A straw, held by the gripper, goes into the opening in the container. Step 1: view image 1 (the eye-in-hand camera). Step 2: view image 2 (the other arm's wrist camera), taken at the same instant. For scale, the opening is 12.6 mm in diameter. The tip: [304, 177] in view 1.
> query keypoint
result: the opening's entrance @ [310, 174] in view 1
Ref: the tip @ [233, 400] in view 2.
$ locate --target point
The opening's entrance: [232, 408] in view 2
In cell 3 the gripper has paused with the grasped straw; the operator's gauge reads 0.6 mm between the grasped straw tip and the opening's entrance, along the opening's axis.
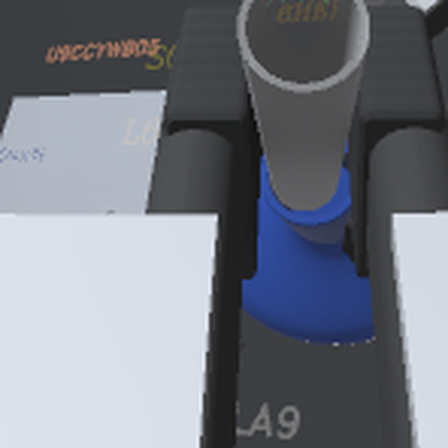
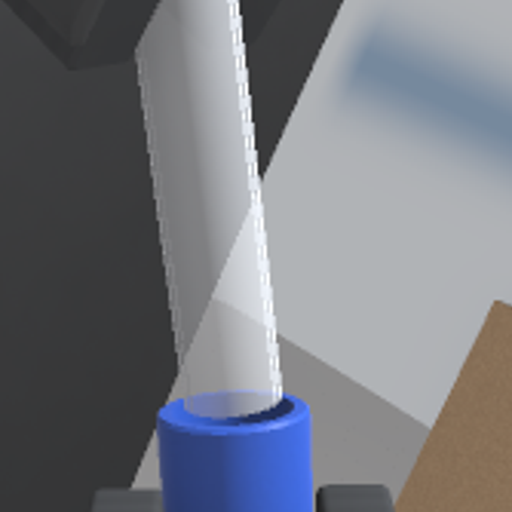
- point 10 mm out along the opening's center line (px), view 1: [303, 164]
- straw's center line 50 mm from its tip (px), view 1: [304, 110]
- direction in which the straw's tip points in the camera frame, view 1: [-0.06, 0.22, 0.97]
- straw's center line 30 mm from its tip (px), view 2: [196, 106]
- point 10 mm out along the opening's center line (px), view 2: [227, 311]
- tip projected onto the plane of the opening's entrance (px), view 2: [233, 405]
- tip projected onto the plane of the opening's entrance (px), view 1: [305, 178]

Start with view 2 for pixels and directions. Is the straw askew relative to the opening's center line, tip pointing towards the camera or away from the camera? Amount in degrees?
away, 4 degrees

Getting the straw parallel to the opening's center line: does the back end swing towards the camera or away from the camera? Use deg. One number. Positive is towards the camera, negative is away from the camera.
-4

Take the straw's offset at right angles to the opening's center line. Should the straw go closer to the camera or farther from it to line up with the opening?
Closer

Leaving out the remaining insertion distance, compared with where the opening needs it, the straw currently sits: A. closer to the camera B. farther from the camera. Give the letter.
B
